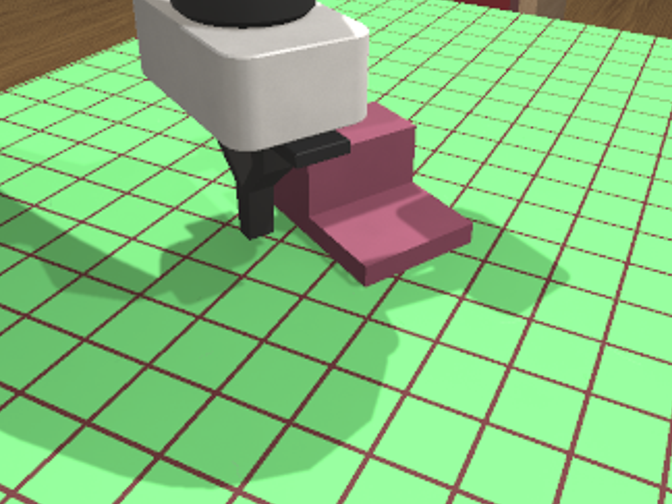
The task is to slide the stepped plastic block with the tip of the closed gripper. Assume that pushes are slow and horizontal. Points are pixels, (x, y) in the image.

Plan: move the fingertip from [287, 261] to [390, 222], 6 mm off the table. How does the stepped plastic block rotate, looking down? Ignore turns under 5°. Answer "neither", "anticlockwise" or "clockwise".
anticlockwise
